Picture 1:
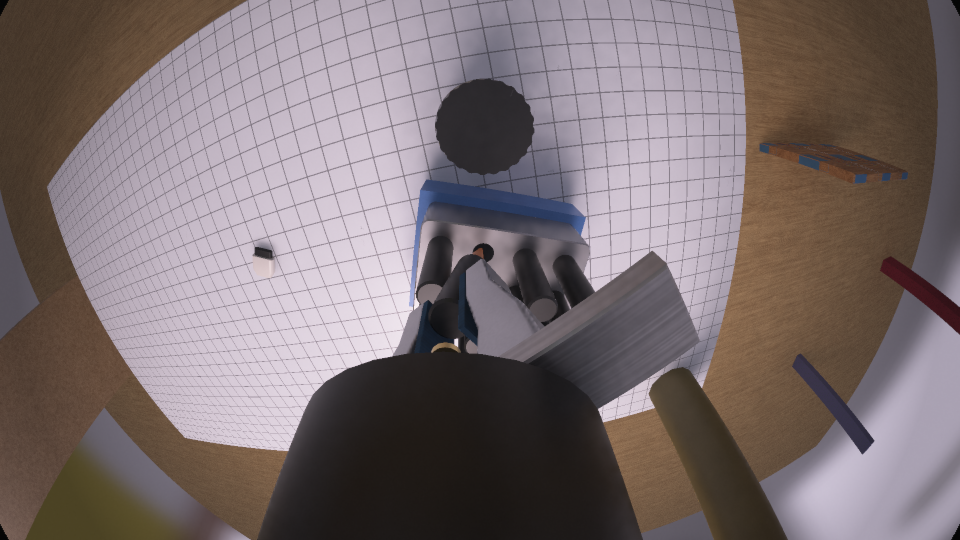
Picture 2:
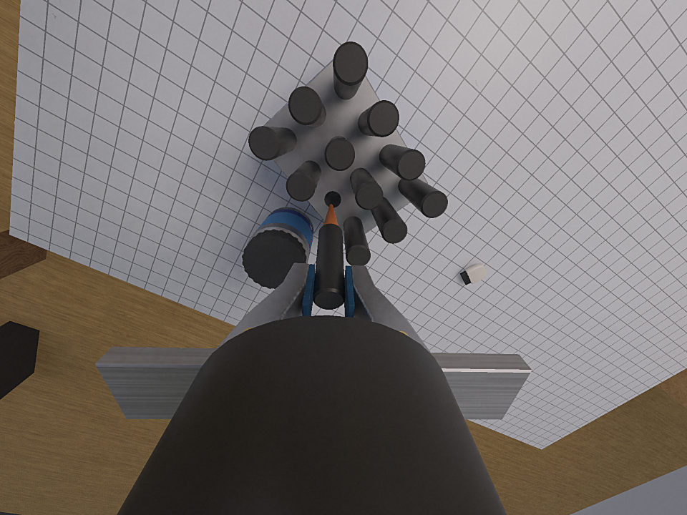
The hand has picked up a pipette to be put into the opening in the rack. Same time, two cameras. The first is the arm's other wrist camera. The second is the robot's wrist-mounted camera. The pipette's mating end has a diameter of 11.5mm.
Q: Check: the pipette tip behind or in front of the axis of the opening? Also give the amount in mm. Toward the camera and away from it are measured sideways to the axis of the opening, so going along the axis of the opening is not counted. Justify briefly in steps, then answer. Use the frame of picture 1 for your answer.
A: Picture 1: leading end at (480, 249), opening at (483, 253)
Picture 2: leading end at (331, 205), opening at (332, 199)
Let g be the gap along the axis, d the offset away from picture 1's camera, and s the offset to the right in picture 1
s ≈ -1.3 mm
In picture 1 it looks -2.0 mm out along the axis: 0.41 g + 0.91 d + 0.01 s = -2.0
In picture 2 it looks 4.2 mm out along the axis: 0.24 g - 0.81 d - 0.53 s = 4.2
Solving: g = 2.9 mm, d = -3.5 mm
Answer: in front, 3.5 mm

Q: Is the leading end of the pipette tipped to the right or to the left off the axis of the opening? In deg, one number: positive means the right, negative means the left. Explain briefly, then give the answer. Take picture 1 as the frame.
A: Leading end at (480, 249)
50 mm back along its center line: (467, 279)
If it were straight, that would be at (485, 296)
The difference has a component of 15.6 px to the left
At about 2.38 px/mm, that's 15.6 / 2.38 = 6.6 mm
Its tail end leans asin(6.6 / 50) = 8° that way, so its leading end points to the right
Answer: 8

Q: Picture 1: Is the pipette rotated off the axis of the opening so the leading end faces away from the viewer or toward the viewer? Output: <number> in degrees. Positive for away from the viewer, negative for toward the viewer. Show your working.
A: Leading end at (480, 249)
50 mm back along its center line: (467, 279)
If it were straight, that would be at (485, 296)
The difference has a component of 17.4 px toward the viewer
At about 2.06 px/mm, that's 17.4 / 2.06 = 8.4 mm
Its tail end leans asin(8.4 / 50) = 10° that way, so its leading end points away from the viewer
Answer: 10
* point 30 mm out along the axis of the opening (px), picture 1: (486, 278)
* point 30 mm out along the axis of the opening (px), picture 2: (332, 211)
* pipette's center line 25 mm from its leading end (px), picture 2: (330, 224)
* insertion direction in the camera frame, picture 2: [-0.04, -0.45, 0.89]
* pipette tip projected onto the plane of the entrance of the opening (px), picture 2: (331, 204)
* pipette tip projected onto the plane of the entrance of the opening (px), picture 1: (480, 247)
